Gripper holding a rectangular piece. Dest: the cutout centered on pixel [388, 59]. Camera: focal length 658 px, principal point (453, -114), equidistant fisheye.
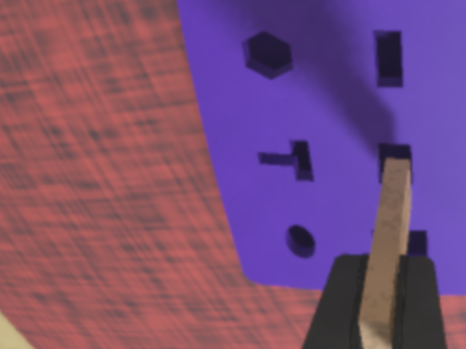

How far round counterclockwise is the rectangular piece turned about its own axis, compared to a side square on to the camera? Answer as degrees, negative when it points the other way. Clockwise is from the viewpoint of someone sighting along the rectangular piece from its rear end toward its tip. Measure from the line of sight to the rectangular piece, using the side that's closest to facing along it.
8

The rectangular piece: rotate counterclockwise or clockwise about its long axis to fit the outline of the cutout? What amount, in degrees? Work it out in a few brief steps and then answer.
Across its tip, its midline runs from (387, 181) to (410, 182)
Matched to the cutout, that would run from (387, 181) to (410, 182)
So it's rolled about 0°
Final answer: 0°

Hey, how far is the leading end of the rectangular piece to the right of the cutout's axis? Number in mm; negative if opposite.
4.9

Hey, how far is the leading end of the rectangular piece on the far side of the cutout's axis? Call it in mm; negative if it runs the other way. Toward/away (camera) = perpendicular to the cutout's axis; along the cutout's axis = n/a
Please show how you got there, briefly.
Tip at (399, 181), cutout at (388, 59)
Gap along the axis ≈ 6.9 mm
Pushed straight in, it lands at (401, 159)
Its miss has a component of 96.7 px to the far side
Scale that way ≈ 4.05 px/mm
Offset = 96.7 / 4.05 = 23.9 mm
Final answer: 23.9

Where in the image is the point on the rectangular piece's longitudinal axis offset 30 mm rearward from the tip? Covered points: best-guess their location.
(382, 301)

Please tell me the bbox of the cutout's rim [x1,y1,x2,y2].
[373, 30, 403, 87]

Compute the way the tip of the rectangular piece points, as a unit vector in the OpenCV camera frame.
[0.03, -0.29, 0.96]

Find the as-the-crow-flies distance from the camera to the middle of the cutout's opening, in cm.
12.3 cm

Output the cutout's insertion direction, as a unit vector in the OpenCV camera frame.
[0.00, -0.29, 0.96]

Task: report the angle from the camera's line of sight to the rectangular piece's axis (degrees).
43°

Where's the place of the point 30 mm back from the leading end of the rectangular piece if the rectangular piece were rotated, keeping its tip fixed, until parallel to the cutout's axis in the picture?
(387, 302)
